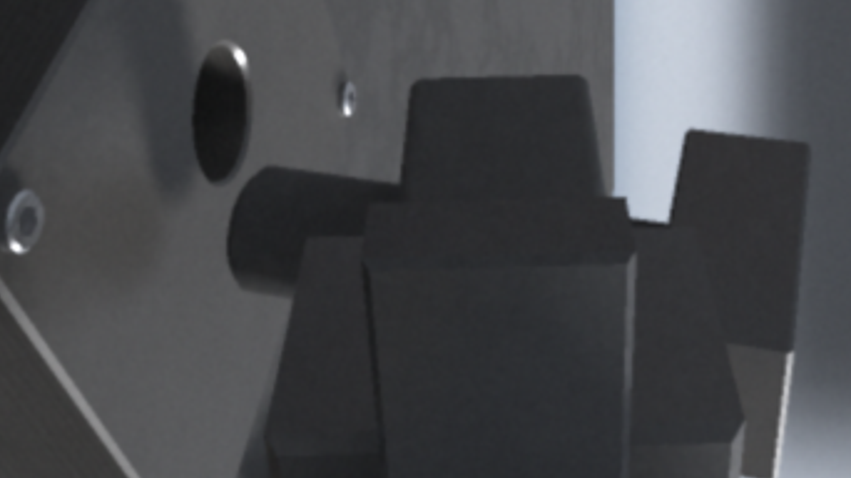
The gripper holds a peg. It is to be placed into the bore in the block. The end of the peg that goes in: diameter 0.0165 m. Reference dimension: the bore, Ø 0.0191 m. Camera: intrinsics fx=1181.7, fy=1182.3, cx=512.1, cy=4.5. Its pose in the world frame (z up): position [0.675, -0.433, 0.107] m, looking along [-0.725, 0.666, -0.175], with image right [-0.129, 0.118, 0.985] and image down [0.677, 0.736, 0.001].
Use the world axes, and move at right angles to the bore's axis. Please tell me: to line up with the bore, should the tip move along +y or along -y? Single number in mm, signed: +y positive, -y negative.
-4.0

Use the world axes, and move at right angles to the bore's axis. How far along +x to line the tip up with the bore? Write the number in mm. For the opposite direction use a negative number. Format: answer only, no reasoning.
-16.1

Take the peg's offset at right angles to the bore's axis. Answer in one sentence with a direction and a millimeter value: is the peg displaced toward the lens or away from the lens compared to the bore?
It is displaced 7.1 mm toward the lens.

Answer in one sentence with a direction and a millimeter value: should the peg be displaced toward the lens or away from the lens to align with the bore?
It should be displaced 7.1 mm away from the lens.

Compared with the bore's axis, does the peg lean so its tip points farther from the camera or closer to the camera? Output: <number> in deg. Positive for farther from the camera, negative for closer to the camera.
3

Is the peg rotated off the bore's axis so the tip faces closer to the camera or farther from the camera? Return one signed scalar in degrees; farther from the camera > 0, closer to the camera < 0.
3

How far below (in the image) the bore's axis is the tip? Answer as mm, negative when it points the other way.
15.1

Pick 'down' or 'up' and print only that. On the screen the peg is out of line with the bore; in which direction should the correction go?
up

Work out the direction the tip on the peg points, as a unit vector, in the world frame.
[-0.12, -0.03, -0.99]

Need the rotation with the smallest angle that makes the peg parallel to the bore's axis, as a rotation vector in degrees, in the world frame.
[1, -7, 0]

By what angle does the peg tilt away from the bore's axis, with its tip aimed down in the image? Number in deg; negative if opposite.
-6

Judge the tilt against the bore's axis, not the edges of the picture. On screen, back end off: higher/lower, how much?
Lower, 6°
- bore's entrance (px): [224, 113]
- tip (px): [251, 226]
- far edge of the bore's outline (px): [250, 116]
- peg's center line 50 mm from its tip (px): [630, 286]
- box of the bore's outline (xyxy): [194, 45, 250, 182]
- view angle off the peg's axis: 65°
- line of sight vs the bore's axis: 66°
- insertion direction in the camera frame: [-0.98, 0.00, 0.17]
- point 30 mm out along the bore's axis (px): [433, 116]
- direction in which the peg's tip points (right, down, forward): [-0.97, -0.10, 0.24]
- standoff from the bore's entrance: 7.9 mm
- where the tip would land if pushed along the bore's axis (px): [195, 224]
